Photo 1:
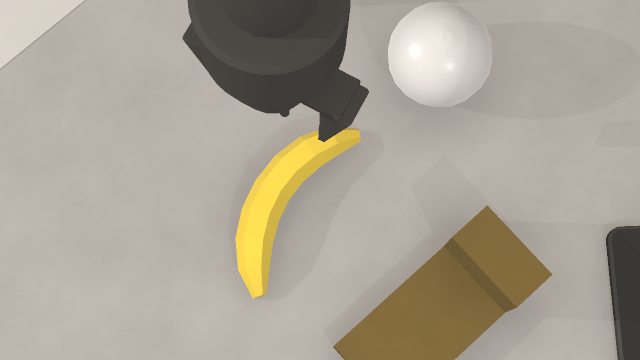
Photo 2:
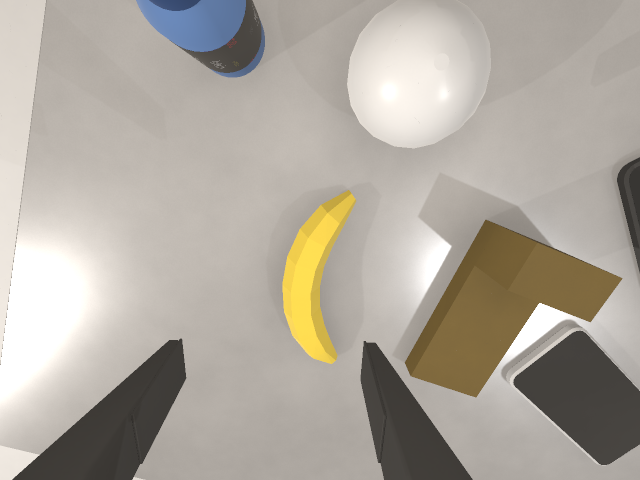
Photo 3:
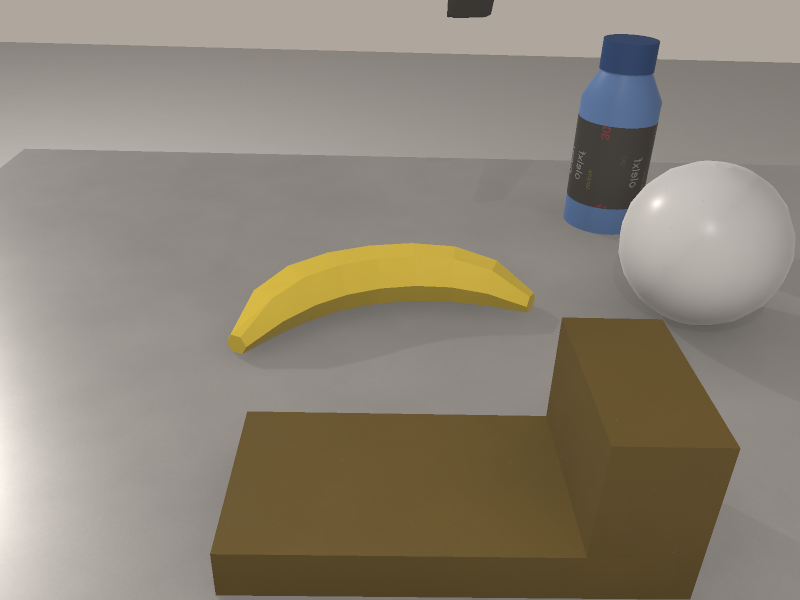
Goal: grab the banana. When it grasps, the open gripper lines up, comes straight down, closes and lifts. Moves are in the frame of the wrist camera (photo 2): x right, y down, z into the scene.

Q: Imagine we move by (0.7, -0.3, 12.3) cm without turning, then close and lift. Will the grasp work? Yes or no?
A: Yes

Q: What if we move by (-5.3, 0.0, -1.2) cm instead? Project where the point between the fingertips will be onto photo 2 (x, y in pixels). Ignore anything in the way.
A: (91, 374)

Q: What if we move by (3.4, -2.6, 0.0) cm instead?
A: (374, 284)
